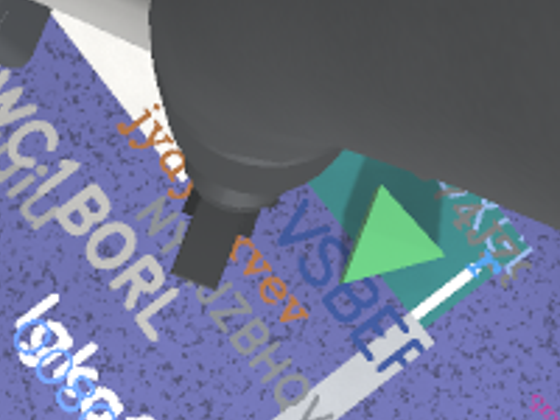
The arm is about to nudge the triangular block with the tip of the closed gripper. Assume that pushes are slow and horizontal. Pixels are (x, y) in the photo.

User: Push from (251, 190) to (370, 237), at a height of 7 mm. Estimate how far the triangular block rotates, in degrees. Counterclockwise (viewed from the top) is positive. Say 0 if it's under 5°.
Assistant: 0
